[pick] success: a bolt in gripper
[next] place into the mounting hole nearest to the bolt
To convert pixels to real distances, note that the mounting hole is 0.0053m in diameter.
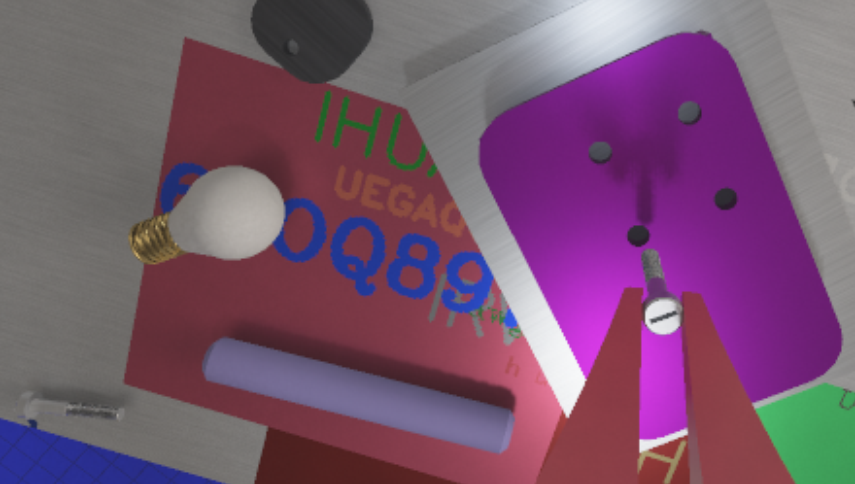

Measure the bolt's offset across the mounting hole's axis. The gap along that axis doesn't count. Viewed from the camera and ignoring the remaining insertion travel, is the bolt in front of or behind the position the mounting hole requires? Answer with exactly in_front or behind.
behind
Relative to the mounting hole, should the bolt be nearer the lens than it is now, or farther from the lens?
Nearer
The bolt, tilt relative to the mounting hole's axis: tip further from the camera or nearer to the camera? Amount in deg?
1 degree nearer
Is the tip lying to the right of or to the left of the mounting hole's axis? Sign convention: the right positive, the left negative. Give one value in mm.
1.5
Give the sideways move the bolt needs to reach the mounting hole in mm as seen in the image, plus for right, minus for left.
-1.5 mm
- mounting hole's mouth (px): (638, 235)
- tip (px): (649, 256)
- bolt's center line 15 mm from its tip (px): (656, 285)
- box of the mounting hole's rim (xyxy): [626, 225, 649, 246]
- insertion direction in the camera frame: [0.03, -0.26, 0.96]
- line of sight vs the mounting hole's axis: 20 degrees
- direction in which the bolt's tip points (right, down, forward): [0.02, -0.28, 0.96]
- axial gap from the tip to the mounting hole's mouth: 10.0 mm
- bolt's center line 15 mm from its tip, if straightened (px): (655, 283)
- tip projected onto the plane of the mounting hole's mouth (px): (646, 241)
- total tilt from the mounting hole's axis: 1 degree
